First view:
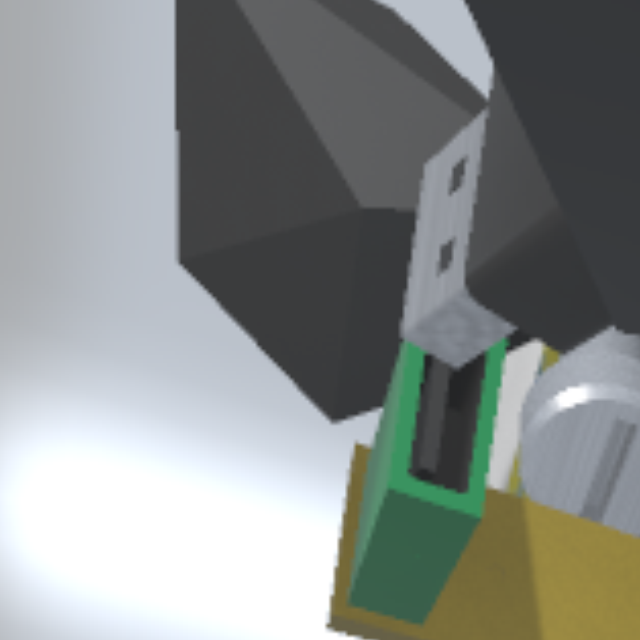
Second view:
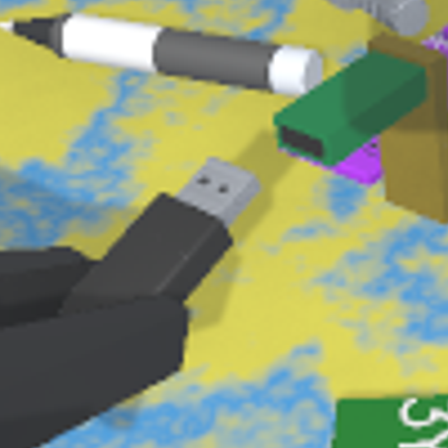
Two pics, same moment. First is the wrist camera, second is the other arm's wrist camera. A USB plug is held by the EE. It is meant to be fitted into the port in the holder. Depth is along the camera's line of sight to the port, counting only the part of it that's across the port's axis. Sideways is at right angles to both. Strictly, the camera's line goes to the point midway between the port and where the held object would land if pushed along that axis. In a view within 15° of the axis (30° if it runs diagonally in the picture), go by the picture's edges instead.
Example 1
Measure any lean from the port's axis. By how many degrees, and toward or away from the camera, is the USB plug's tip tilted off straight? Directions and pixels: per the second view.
12 degrees, toward the camera.

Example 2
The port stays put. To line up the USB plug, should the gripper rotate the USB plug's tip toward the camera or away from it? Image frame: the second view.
Rotate the tip 12° away from the camera.

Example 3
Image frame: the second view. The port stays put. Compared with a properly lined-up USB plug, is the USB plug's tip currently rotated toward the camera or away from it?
The tip is rotated 12° toward the camera.

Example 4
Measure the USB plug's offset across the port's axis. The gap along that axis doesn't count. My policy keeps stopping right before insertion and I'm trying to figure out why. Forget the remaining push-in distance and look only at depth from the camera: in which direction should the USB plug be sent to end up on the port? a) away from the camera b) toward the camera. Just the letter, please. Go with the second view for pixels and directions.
a

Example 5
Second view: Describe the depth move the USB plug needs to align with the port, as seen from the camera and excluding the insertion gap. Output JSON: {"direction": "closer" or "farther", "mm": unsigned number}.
{"direction": "farther", "mm": 2.8}

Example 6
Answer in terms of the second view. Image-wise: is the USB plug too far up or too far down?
Too far up

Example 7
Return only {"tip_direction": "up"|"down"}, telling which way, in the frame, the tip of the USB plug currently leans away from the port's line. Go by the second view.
{"tip_direction": "up"}
